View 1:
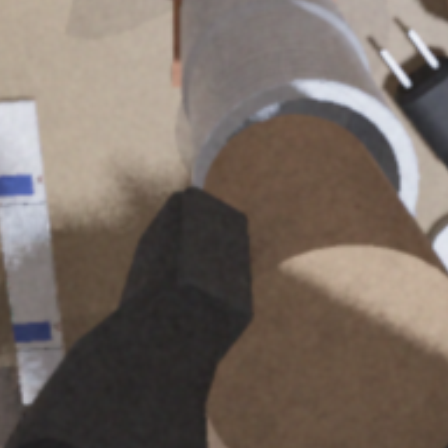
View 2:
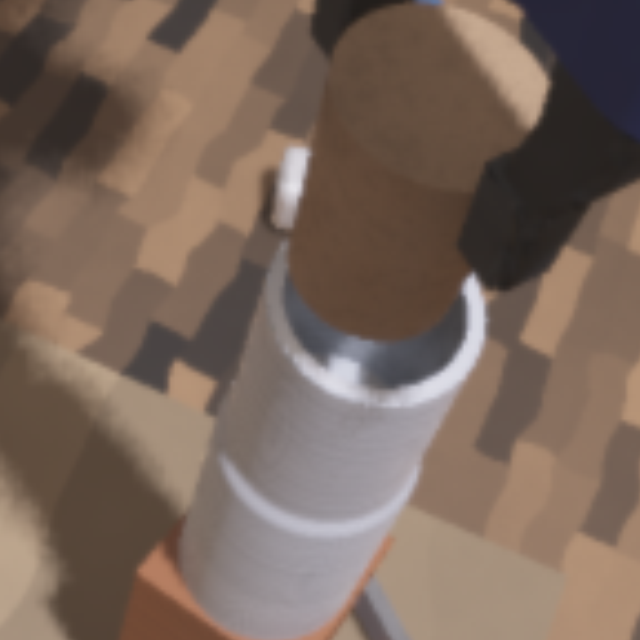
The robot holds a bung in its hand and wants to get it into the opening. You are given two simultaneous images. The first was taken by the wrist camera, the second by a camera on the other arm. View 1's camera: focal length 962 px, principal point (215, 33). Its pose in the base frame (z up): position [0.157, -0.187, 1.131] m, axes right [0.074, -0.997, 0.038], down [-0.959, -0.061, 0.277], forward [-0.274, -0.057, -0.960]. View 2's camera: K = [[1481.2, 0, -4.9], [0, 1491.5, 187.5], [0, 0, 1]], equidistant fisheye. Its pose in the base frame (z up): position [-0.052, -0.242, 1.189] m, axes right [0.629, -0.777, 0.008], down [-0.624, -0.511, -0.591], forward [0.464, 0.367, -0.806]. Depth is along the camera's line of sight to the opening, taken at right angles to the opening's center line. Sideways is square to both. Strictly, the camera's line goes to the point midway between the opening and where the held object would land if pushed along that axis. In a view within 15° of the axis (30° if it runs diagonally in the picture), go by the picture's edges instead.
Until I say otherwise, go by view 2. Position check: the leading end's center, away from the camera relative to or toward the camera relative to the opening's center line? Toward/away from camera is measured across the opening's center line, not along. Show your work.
View 2: leading end at (373, 264), opening at (377, 303)
View 1: leading end at (291, 198), opening at (305, 188)
Let g be the gap along the axis, d the offset away from view 2's camera, and s the offset to the right in view 2
s ≈ -3.0 mm
In view 2 it looks 5.7 mm out along the axis: 0.57 g + 0.82 d + 0.01 s = 5.7
In view 1 it looks 0.9 mm out along the axis: 0.44 g - 0.89 d + 0.13 s = 0.9
Solving: g = 7.1 mm, d = 2.1 mm
=> Away
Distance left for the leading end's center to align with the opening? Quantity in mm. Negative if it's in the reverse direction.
-3.0
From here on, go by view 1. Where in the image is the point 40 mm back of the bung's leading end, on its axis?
(336, 347)
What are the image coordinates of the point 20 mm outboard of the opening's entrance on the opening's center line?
(323, 246)
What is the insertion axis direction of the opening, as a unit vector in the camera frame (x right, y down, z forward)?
[-0.04, -0.28, 0.96]
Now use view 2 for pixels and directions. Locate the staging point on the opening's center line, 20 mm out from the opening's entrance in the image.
(404, 235)
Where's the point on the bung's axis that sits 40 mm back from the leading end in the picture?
(435, 114)
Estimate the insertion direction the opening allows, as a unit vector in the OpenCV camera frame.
[-0.01, 0.59, 0.81]
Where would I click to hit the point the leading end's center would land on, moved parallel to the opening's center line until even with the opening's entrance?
(364, 287)
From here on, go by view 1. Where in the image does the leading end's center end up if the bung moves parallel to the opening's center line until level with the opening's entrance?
(286, 180)
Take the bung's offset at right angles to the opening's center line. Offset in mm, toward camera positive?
2.4 mm
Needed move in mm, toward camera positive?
-2.4 mm
